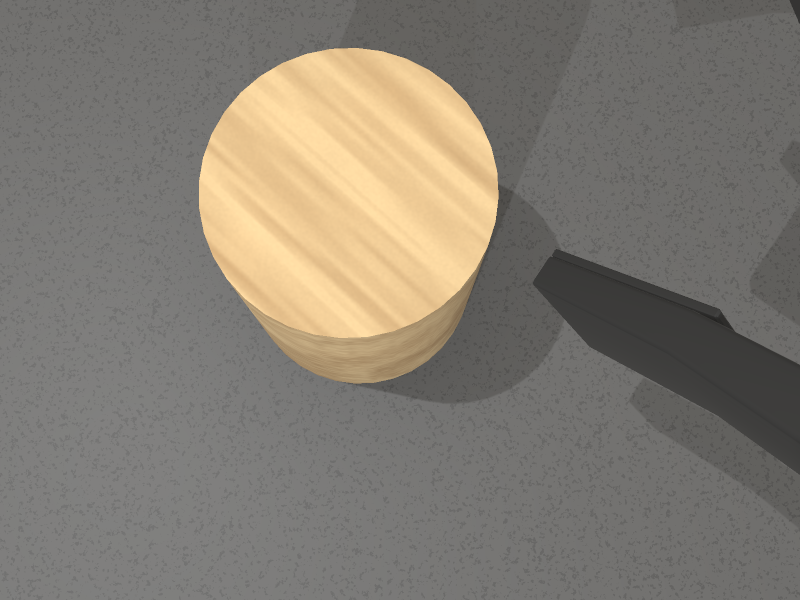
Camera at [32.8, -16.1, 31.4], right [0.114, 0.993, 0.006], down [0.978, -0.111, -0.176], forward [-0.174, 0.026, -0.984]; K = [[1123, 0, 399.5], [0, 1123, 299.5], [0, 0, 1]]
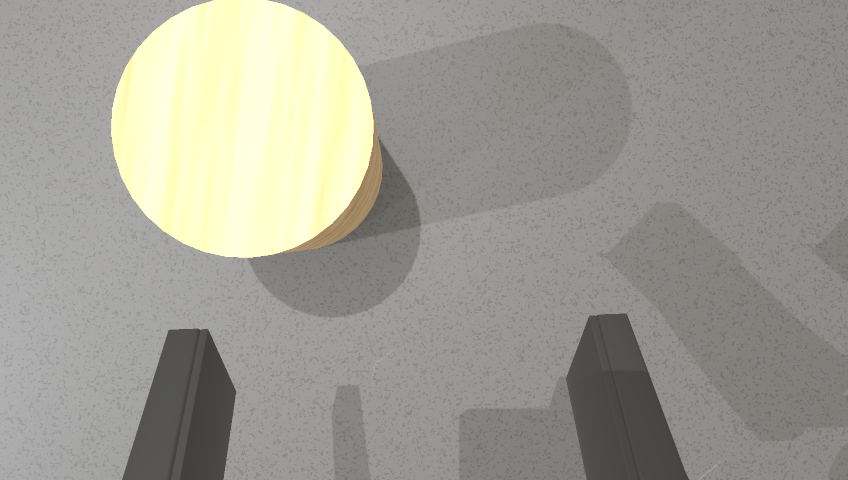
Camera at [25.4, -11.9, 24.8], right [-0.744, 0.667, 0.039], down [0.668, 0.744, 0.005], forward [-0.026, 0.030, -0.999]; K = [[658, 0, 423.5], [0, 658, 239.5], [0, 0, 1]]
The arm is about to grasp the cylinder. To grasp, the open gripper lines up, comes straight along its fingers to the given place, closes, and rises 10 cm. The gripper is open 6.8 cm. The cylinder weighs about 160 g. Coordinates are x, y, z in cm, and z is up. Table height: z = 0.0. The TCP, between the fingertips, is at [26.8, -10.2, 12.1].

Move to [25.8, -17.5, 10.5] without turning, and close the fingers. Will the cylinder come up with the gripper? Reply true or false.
false
